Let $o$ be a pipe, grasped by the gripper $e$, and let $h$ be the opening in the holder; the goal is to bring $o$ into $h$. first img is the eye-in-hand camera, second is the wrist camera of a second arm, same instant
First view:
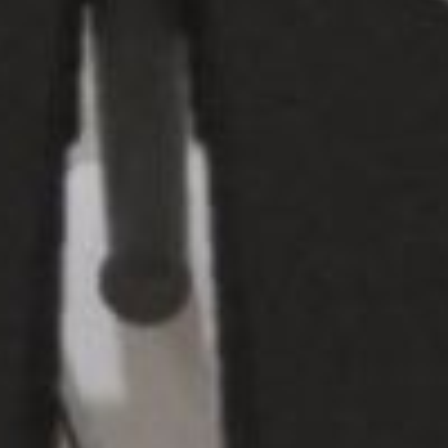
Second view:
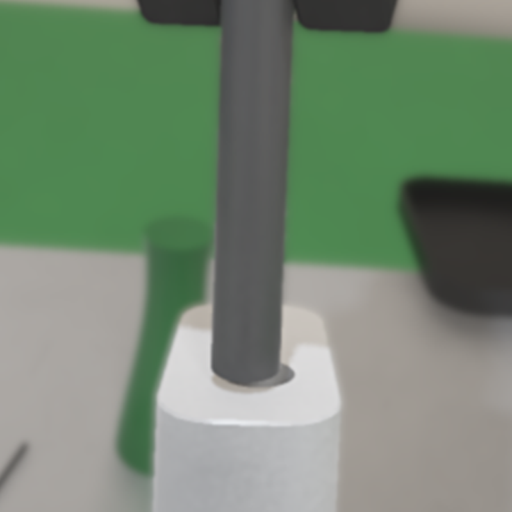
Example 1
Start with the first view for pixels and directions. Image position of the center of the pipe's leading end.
x=148, y=241
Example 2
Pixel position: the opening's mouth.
x=145, y=280
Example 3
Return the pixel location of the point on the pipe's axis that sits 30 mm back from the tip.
x=137, y=36
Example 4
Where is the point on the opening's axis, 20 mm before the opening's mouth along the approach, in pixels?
x=144, y=177
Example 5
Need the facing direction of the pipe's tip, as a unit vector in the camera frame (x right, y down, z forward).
[0.04, 0.59, 0.81]
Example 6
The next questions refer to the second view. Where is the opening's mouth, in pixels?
x=256, y=372
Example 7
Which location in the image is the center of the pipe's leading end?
x=245, y=366
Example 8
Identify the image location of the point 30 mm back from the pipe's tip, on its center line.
x=257, y=35
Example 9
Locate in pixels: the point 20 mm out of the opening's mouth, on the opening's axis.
x=265, y=159
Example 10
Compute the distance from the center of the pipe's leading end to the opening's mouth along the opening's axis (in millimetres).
1.5 mm
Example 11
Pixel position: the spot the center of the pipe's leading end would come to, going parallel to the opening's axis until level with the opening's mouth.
x=244, y=382
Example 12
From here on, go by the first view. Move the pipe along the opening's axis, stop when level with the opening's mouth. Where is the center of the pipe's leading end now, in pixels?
x=148, y=248
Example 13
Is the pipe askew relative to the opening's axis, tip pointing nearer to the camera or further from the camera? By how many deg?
nearer, 4.9°
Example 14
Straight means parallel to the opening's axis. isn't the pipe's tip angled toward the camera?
yes
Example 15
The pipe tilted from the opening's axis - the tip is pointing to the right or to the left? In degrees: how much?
right, 1.2°
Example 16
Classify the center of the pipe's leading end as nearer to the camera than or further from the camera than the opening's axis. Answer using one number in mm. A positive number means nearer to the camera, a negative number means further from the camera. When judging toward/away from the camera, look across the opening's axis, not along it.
-2.6
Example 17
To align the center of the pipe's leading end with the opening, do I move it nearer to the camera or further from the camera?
nearer
